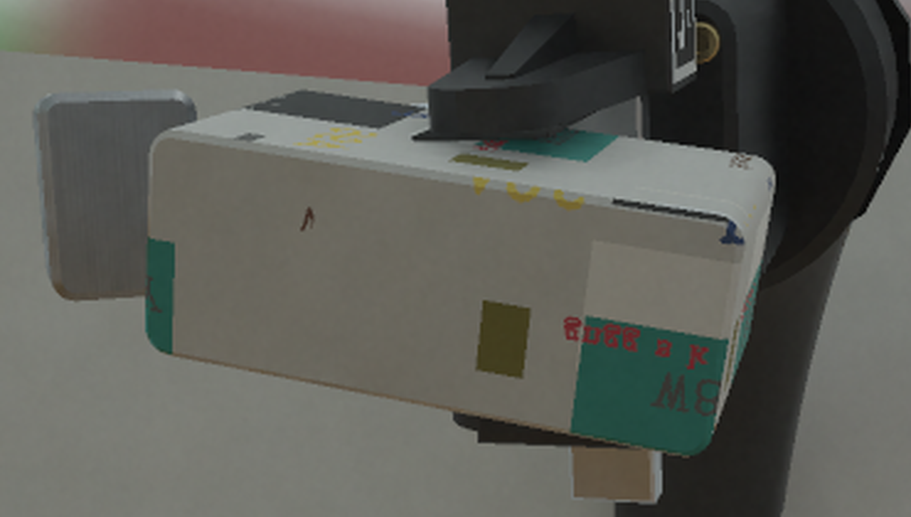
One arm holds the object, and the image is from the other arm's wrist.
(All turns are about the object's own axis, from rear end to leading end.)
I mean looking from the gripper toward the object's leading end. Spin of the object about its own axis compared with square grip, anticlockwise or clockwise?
Anticlockwise
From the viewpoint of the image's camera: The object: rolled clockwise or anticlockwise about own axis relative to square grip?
Clockwise
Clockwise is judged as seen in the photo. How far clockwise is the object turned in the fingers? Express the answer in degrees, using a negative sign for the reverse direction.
+10
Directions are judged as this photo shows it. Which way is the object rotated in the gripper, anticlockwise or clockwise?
Clockwise
